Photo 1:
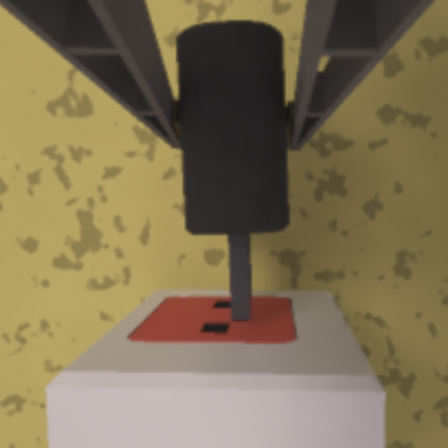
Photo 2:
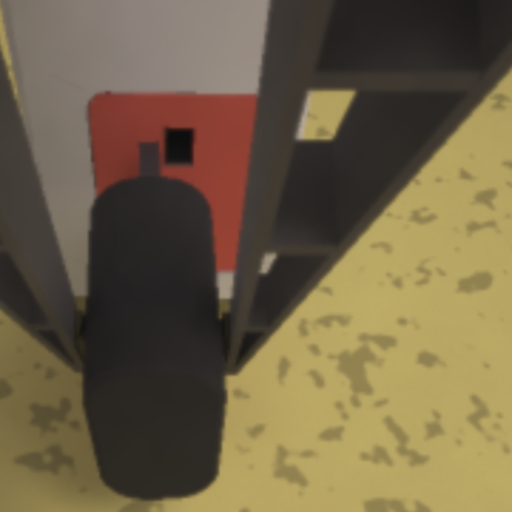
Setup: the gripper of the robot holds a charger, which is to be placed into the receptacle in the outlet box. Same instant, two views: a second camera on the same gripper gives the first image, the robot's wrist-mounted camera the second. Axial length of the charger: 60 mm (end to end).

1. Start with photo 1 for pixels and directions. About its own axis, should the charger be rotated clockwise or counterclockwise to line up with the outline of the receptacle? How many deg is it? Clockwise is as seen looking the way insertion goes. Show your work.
Across its tip, its midline runs from [234, 307] to [251, 306]
Matched to the receptacle, that would run from [234, 306] to [251, 306]
So it's rolled about 2° counterclockwise
=> 2° clockwise
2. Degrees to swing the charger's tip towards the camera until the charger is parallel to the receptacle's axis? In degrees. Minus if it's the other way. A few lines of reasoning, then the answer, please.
If it were straight, the charger would be seen about 77° from end-on
It's seen about 77° from end-on
Its back end leans 77 - 77 = 0°
=> 0
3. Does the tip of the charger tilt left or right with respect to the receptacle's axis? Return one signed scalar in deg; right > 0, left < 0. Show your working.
Tip at [243, 306]
50 mm back along its center line: [234, 94]
If it were straight, that would be at [241, 93]
The difference has a component of 7.4 px left
At about 4.35 px/mm, that's 7.4 / 4.35 = 1.7 mm
Its back end leans asin(1.7 / 50) = 2° that way, so its tip points right
=> 2
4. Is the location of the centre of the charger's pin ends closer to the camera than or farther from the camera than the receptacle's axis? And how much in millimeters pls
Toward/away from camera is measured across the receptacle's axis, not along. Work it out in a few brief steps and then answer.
Photo 1: tip at [243, 306], receptacle at [220, 315]
Photo 2: tip at [152, 202], receptacle at [177, 196]
Let g be the gap along the axis, d the offset away from photo 1's camera, and s the offset to the right in photo 1
s ≈ 5.3 mm
In photo 1 it looks 1.9 mm out along the axis: 0.97 g + 0.25 d - 0.01 s = 1.9
In photo 2 it looks 1.3 mm out along the axis: 0.62 g + 0.78 d + 0.05 s = 1.3
Solving: g = 2.1 mm, d = -0.3 mm
=> 0.3 mm closer
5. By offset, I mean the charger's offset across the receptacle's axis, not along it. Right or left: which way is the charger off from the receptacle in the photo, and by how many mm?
Right, 5.3 mm
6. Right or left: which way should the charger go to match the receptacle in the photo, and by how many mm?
Left, 5.3 mm
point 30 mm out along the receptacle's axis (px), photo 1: [219, 189]
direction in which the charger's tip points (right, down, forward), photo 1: [0.04, 1.00, 0.08]
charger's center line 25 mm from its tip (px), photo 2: [154, 292]
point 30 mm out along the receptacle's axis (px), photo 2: [177, 303]
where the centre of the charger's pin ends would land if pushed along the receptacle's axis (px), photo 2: [152, 196]
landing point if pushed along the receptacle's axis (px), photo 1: [243, 314]
